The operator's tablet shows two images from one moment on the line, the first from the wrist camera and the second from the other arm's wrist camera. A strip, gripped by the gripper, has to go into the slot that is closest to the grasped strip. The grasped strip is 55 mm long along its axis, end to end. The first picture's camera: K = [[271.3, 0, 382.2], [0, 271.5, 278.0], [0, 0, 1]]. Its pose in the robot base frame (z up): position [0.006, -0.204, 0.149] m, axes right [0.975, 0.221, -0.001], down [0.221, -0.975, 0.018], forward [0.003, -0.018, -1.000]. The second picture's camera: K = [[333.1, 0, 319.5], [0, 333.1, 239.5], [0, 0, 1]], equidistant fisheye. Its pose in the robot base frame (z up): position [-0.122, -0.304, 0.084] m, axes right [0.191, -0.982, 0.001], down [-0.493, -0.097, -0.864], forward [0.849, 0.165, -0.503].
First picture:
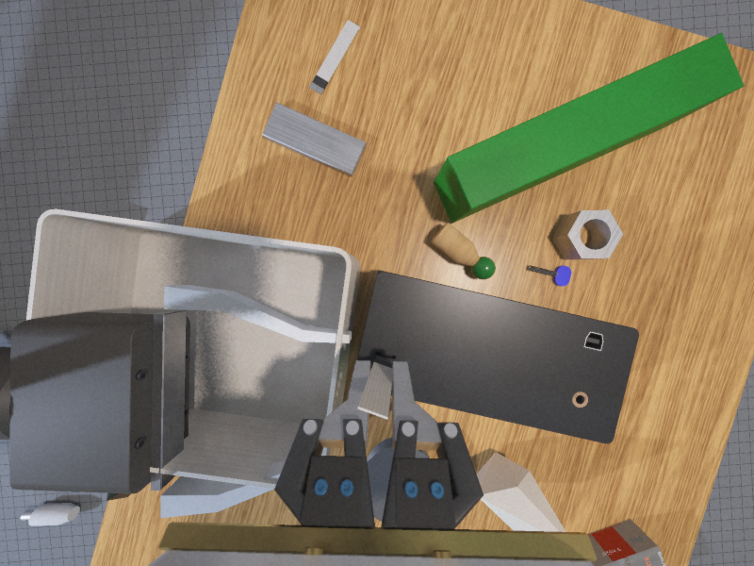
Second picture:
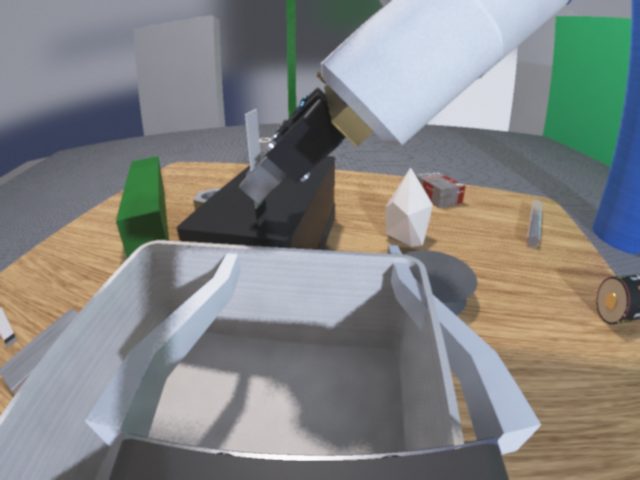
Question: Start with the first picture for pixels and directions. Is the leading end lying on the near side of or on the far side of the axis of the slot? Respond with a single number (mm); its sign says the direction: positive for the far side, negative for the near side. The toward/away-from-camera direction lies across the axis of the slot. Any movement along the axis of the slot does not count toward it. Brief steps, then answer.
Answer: The first picture: leading end at [385, 359], slot at [385, 355]
The second picture: leading end at [262, 221], slot at [258, 222]
Let g be the gap along the axis, d the offset away from the first picture's camera, and s the offset to the right in the first picture
s ≈ -0.3 mm
In the first picture it looks 2.1 mm out along the axis: 0.29 g + 0.96 d = 2.1
In the second picture it looks 0.6 mm out along the axis: 0.89 g - 0.07 d + 0.45 s = 0.6
Solving: g = 1.0 mm, d = 1.9 mm
Final answer: 1.9

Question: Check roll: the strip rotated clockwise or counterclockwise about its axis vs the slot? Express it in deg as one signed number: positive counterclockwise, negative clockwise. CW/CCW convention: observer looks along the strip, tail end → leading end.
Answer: -5

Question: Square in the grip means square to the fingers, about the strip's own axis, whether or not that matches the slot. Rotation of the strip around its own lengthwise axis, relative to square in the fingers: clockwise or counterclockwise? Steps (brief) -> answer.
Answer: Across its leading end, its midline runs from [375, 356] to [394, 363]
Square in the fingers, that would run from [375, 359] to [394, 360]
So it's rolled about 16° clockwise
Final answer: Clockwise

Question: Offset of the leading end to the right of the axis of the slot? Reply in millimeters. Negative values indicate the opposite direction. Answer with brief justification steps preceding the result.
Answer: Leading end at [385, 359], slot at [385, 355]
Gap along the axis ≈ 1.0 mm
Pushed straight in, it lands at [385, 359]
Its miss has a component of 0.6 px left
Scale that way ≈ 1.91 px/mm
Offset = 0.6 / 1.91 = 0.3 mm
Final answer: -0.3

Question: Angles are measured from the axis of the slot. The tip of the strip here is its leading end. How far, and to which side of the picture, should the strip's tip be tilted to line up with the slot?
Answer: 4° to the left

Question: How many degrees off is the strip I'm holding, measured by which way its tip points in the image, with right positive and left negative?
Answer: 4°
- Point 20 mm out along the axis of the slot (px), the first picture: [385, 369]
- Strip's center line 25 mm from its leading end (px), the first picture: [381, 377]
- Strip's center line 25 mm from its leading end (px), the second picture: [257, 175]
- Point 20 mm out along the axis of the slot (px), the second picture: [255, 185]
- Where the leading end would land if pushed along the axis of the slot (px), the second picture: [262, 223]

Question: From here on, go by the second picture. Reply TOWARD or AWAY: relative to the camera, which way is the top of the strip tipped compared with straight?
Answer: TOWARD

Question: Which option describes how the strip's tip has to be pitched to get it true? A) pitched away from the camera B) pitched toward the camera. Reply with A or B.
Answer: B
